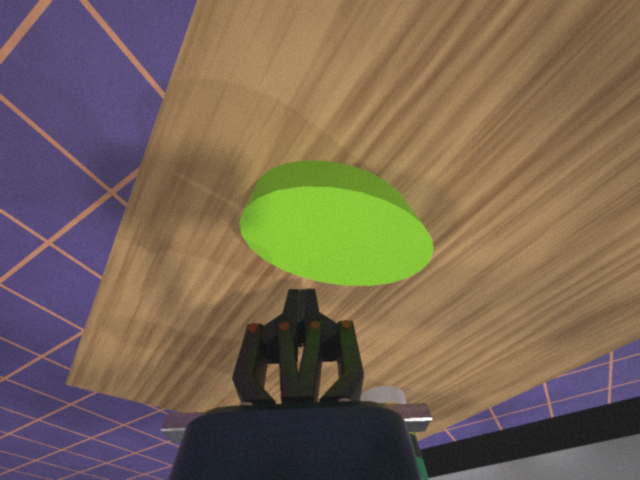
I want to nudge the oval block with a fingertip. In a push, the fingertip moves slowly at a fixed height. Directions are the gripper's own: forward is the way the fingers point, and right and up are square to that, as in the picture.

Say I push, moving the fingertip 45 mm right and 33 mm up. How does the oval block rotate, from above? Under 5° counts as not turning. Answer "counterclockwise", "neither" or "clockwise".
counterclockwise

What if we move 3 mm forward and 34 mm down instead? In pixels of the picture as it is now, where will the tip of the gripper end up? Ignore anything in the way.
(305, 334)

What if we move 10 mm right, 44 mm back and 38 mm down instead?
(322, 413)

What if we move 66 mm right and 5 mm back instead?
(414, 305)

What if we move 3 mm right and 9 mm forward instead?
(307, 292)
